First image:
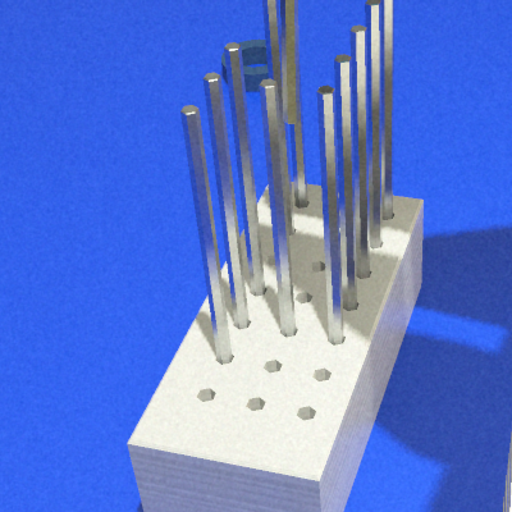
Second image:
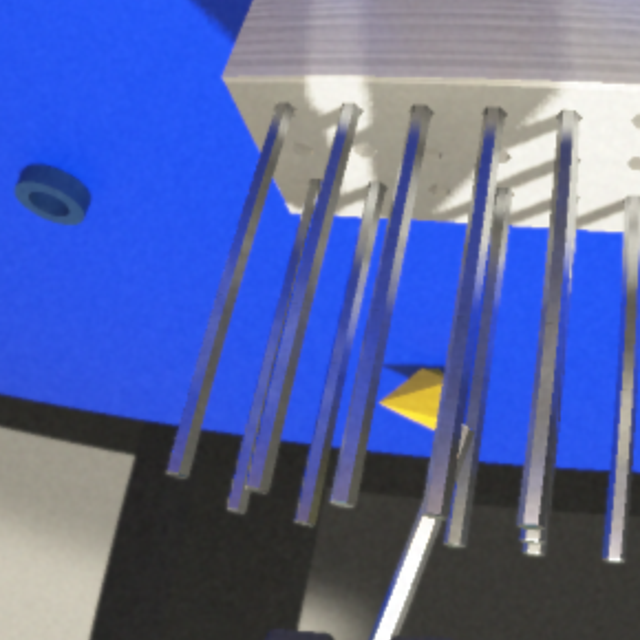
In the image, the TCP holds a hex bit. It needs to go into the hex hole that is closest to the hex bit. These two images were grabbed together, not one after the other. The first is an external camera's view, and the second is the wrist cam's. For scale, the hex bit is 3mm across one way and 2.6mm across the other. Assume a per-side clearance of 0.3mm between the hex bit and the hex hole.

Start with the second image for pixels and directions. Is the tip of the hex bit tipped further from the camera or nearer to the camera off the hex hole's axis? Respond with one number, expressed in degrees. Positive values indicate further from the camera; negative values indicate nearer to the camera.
-3
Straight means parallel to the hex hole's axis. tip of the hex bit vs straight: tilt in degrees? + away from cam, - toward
-3°
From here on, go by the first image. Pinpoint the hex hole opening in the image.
(303, 297)
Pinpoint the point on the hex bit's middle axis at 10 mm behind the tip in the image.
(290, 66)
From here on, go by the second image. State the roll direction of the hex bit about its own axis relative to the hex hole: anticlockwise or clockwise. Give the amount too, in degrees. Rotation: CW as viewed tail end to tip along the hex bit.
Clockwise, 8°
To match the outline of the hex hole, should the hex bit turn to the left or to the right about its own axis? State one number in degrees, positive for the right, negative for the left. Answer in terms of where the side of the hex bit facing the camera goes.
-8
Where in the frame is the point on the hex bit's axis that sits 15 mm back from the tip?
(421, 538)
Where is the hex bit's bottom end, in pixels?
(463, 427)
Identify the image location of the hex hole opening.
(499, 156)
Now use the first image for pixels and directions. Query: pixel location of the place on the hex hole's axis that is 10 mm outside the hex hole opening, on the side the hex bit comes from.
(301, 259)
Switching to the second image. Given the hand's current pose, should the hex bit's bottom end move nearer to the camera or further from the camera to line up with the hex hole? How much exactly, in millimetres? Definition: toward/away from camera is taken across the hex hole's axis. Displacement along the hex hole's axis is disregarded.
0 mm
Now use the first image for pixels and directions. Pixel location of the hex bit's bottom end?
(291, 121)
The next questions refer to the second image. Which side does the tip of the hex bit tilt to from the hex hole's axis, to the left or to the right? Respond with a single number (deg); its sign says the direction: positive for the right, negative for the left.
11
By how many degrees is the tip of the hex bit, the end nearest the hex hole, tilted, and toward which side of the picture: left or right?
11° to the right
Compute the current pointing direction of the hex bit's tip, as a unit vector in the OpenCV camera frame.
[0.35, -0.83, 0.43]
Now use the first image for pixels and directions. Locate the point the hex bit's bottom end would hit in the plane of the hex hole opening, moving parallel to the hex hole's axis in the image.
(303, 298)
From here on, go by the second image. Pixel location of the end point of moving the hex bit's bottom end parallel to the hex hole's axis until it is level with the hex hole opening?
(500, 156)
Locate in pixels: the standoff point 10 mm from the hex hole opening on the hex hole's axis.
(491, 212)
